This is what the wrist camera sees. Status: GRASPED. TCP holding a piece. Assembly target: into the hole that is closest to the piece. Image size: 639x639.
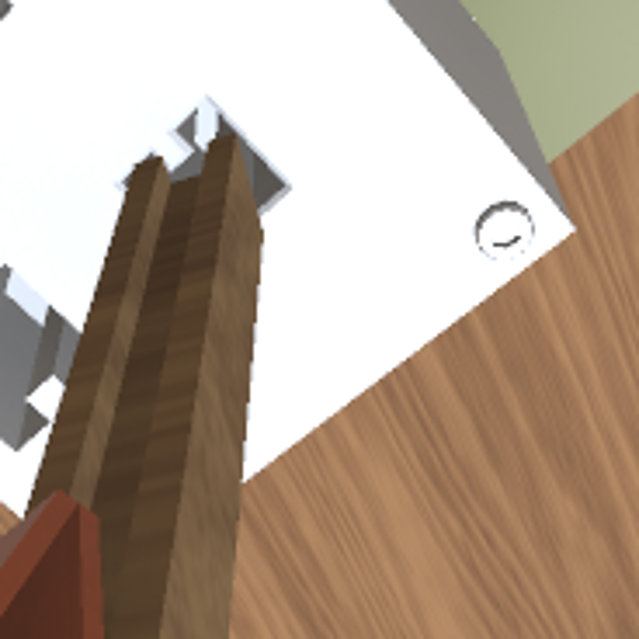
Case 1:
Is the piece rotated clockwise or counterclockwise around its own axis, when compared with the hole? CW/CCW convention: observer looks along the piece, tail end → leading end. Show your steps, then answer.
Across its leading end, its midline runs from (155, 209) to (245, 183)
Matched to the hole, that would run from (166, 227) to (235, 164)
So it's rolled about 26° clockwise
Final answer: clockwise
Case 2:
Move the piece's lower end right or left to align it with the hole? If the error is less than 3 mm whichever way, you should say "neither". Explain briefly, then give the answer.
Leading end at (200, 196), hole at (202, 185)
Gap along the axis ≈ 2.3 mm
Pushed straight in, it lands at (200, 188)
Its miss has a component of 1.9 px left
Scale that way ≈ 9.12 px/mm
Offset = 1.9 / 9.12 = 0.2 mm
Final answer: neither
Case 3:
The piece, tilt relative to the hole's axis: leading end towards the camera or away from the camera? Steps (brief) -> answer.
Leading end at (200, 196)
50 mm back along its center line: (158, 413)
If it were straight, that would be at (183, 437)
The difference has a component of 22.4 px towards the camera
At about 10.71 px/mm, that's 22.4 / 10.71 = 2.1 mm
Its tail end leans asin(2.1 / 50) = 2° that way, so its leading end points away from the camera
Final answer: away
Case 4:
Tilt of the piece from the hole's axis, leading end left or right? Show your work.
Leading end at (200, 196)
50 mm back along its center line: (158, 413)
If it were straight, that would be at (183, 437)
The difference has a component of 26.9 px left
At about 12.31 px/mm, that's 26.9 / 12.31 = 2.2 mm
Its tail end leans asin(2.2 / 50) = 3° that way, so its leading end points right
Final answer: right
